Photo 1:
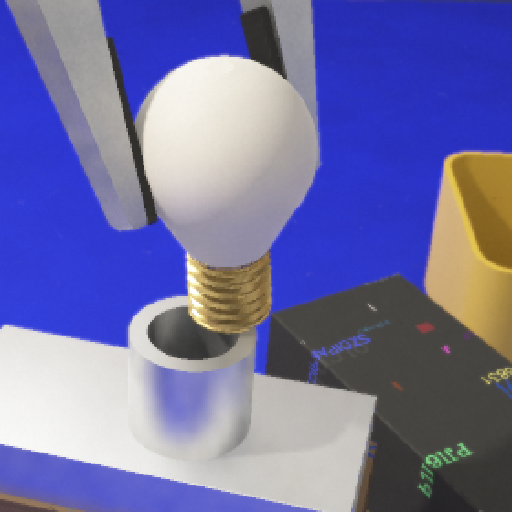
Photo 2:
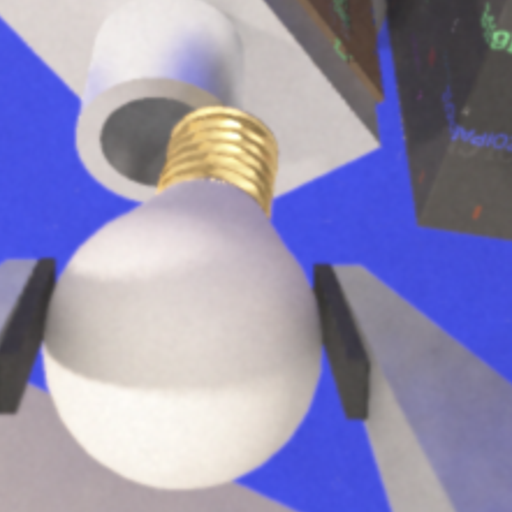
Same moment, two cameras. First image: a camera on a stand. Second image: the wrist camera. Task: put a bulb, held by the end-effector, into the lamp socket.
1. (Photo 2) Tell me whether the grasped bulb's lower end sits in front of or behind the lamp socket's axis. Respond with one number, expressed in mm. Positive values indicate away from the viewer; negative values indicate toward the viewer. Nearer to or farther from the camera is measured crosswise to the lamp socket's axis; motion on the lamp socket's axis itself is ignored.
-1.3
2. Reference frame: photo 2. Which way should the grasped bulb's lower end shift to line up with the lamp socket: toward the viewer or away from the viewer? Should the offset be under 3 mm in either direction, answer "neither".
neither
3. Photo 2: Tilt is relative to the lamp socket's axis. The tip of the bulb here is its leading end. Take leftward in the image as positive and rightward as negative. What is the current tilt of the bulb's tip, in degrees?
-6°
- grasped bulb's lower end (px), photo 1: [230, 309]
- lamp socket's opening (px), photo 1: [193, 332]
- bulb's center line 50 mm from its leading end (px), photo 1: [221, 91]
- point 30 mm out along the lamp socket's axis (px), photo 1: [199, 201]
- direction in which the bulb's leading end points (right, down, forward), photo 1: [0.04, 0.81, 0.58]
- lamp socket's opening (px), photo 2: [159, 143]
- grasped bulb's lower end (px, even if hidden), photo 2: [225, 146]
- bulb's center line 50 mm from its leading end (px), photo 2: [165, 423]
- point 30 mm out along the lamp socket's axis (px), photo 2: [140, 292]
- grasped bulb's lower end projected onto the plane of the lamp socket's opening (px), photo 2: [225, 142]
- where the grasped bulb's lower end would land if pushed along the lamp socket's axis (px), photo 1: [230, 313]
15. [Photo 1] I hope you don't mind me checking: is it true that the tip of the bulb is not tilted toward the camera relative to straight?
Yes
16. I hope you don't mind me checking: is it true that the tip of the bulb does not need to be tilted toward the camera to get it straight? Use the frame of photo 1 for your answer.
No
